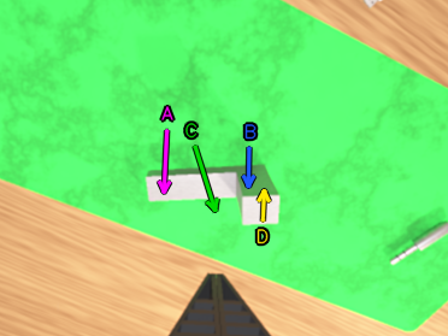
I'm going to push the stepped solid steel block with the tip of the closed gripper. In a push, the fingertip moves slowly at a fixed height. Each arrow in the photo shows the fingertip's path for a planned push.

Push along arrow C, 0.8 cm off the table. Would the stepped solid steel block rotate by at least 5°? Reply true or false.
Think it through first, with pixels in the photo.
The push goes from (195, 146) to (215, 210).
In the photo, it goes mostly down.
The center of mass is at (226, 188). Projected to the push's height, it's at (225, 181).
The push's line passes left of the center of mass.
Pushing down, left of the center of mass, turns it counterclockwise.
Answer: true
